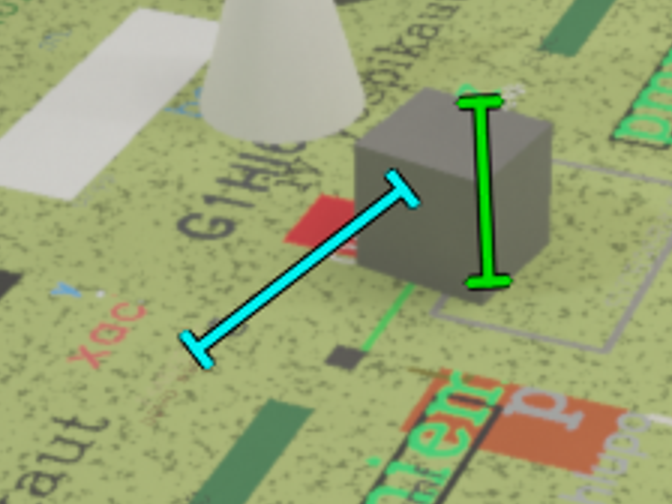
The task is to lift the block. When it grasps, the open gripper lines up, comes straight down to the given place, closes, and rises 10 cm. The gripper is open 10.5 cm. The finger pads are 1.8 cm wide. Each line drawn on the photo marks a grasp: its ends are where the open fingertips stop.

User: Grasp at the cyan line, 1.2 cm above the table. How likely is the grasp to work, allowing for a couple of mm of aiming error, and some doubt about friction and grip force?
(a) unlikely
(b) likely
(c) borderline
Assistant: a
